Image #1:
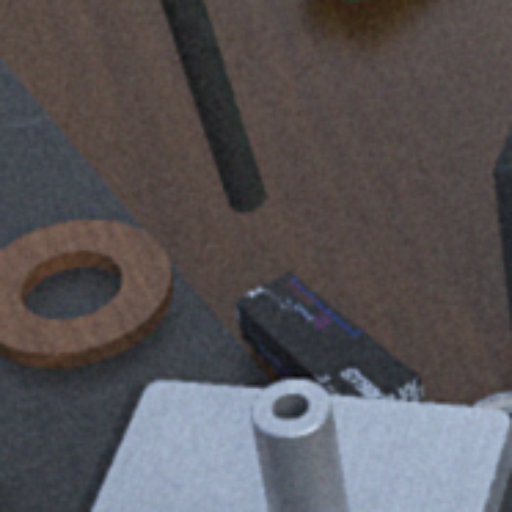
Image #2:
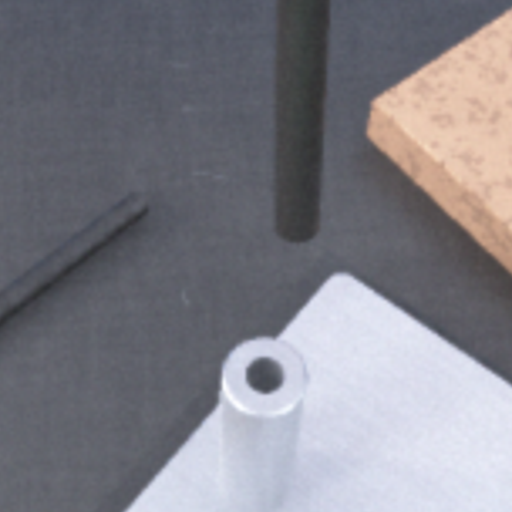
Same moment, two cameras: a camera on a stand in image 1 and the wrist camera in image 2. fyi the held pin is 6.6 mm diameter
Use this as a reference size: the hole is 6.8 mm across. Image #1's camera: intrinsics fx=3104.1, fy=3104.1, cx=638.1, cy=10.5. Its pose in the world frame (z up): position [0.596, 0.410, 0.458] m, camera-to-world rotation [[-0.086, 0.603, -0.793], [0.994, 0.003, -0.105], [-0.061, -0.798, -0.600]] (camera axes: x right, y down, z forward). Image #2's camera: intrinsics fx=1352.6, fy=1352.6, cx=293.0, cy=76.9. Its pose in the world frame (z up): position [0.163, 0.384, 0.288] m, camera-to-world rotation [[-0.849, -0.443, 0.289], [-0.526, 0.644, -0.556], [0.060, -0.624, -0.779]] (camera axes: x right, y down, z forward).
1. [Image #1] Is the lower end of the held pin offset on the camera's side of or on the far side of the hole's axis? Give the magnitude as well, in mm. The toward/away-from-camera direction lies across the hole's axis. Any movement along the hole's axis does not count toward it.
2.3 mm to the far side
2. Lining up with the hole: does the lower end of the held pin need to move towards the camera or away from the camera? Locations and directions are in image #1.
Towards
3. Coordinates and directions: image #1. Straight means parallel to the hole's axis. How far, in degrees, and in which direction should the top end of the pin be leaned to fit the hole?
6° to the right
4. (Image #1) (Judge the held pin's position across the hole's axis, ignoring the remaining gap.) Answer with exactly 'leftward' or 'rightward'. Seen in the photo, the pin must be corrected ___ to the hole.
rightward
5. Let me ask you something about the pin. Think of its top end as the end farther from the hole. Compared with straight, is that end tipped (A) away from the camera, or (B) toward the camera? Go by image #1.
B
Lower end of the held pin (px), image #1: (247, 198)
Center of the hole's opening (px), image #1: (290, 406)
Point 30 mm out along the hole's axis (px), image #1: (268, 279)
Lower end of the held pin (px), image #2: (296, 225)
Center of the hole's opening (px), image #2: (265, 375)
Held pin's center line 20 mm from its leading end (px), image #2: (299, 128)
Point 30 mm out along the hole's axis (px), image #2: (273, 285)
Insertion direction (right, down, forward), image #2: [-0.06, 0.62, 0.78]
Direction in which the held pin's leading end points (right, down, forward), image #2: [-0.02, 0.71, 0.70]
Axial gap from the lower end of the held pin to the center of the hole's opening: 46.4 mm
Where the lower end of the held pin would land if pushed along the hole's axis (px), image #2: (279, 373)
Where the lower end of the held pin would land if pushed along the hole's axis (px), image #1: (283, 399)
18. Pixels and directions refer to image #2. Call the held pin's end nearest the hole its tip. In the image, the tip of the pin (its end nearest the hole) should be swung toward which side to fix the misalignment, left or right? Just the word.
left
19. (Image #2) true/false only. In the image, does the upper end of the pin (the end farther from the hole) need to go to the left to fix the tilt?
false
